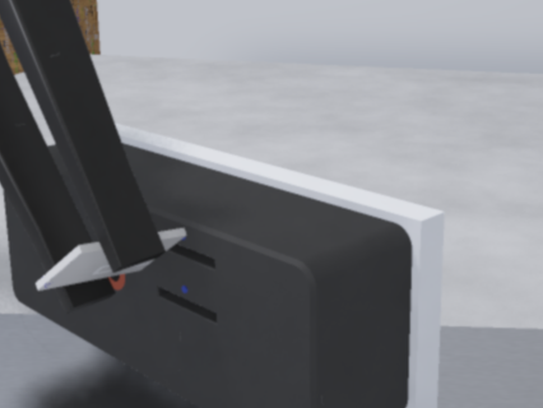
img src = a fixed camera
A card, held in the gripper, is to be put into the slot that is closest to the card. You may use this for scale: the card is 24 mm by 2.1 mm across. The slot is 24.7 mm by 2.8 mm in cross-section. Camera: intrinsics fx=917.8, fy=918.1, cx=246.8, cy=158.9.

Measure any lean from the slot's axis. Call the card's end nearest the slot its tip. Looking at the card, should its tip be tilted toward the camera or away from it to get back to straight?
toward
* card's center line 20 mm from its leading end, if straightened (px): (99, 270)
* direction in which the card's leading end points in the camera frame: [0.73, -0.08, 0.68]

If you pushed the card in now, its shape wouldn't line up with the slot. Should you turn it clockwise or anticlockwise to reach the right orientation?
Turn it clockwise.

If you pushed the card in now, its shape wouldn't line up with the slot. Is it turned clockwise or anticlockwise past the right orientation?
It's turned anticlockwise past it.
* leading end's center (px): (161, 249)
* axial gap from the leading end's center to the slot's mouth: 3.2 mm
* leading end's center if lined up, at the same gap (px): (174, 255)

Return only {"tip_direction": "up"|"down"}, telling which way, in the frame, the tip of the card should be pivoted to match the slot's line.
{"tip_direction": "up"}

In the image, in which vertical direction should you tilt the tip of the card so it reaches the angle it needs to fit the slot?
Up

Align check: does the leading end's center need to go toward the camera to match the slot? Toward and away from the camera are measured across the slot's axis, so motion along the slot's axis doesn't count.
yes

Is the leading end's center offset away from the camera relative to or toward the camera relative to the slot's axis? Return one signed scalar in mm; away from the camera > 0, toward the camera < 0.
4.6
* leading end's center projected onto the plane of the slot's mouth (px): (171, 246)
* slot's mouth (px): (183, 252)
